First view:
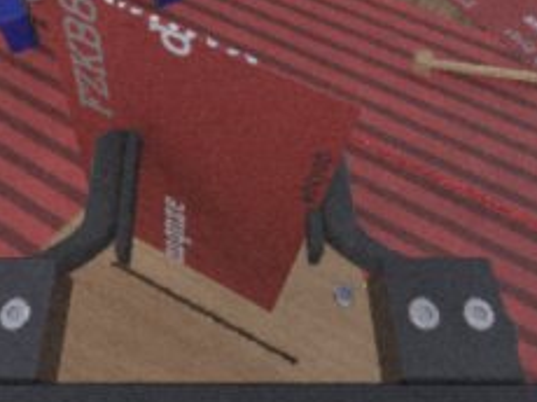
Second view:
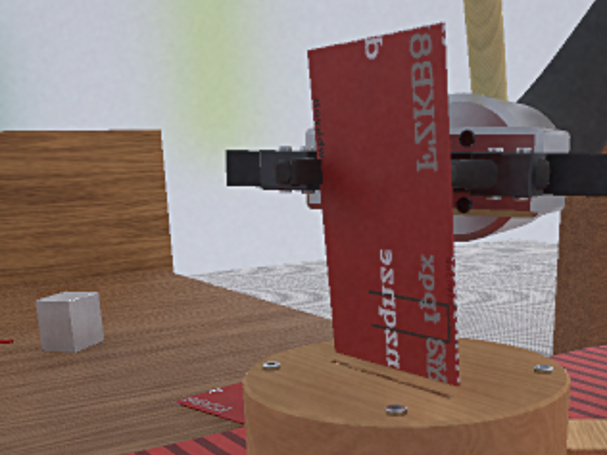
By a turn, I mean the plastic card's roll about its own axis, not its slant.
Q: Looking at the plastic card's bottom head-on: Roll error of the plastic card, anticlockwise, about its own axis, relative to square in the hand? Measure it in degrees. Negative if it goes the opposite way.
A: 28
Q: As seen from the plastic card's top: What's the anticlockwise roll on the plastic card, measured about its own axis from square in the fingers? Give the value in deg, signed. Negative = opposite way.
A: -28
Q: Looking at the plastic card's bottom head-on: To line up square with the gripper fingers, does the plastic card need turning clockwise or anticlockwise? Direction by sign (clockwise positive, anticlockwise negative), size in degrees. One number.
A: 28
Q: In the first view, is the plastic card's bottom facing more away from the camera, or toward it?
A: away
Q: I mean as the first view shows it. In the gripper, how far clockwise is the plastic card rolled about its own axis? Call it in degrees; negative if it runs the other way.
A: 28
